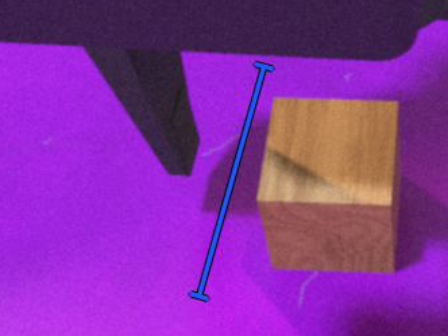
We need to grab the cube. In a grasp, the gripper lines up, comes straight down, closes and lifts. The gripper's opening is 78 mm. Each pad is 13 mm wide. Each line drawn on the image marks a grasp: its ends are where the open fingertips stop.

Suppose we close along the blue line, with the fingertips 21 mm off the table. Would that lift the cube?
No
